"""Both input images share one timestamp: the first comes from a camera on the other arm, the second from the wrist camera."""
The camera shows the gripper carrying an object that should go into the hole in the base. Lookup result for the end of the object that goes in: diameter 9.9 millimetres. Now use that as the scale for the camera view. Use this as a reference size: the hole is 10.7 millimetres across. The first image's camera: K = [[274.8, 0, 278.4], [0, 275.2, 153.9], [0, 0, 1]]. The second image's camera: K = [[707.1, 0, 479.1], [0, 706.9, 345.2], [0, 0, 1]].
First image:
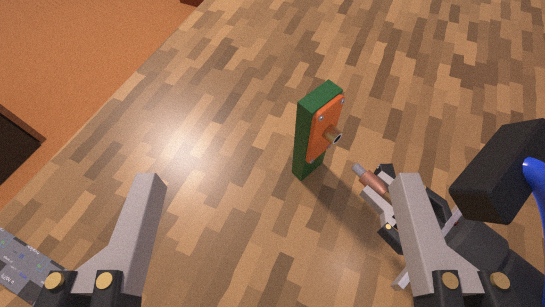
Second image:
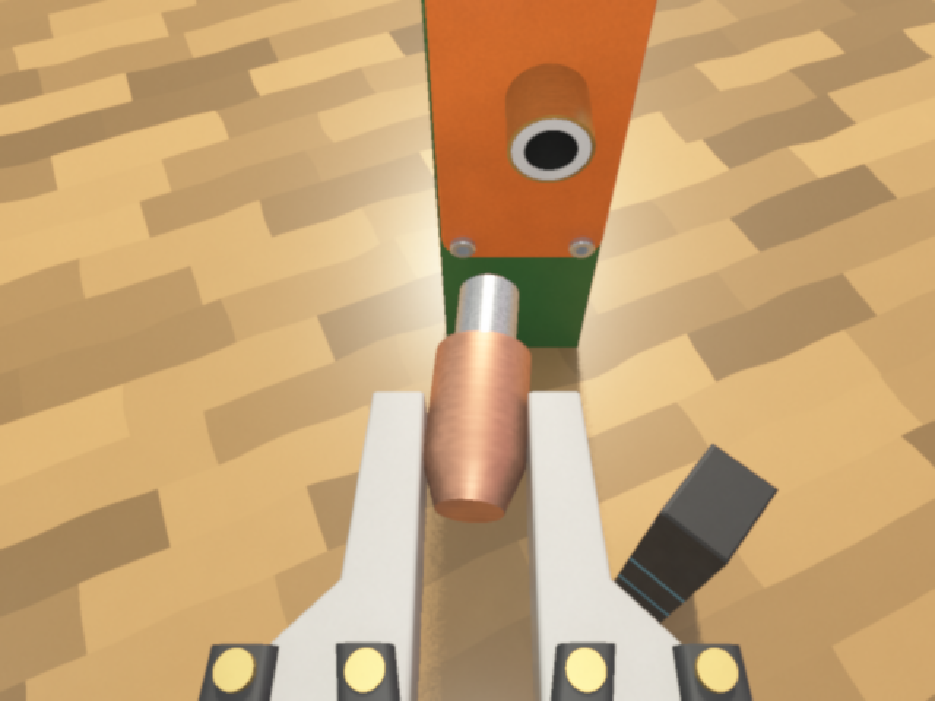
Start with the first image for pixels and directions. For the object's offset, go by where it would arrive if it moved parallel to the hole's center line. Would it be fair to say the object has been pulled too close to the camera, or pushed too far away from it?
pulled

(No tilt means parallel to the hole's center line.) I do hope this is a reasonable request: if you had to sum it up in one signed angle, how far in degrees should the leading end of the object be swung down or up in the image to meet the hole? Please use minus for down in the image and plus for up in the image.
-4°

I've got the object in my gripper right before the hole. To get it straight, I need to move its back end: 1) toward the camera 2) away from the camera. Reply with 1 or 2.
2

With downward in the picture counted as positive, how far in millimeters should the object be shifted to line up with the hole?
-10 mm

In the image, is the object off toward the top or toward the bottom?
Bottom
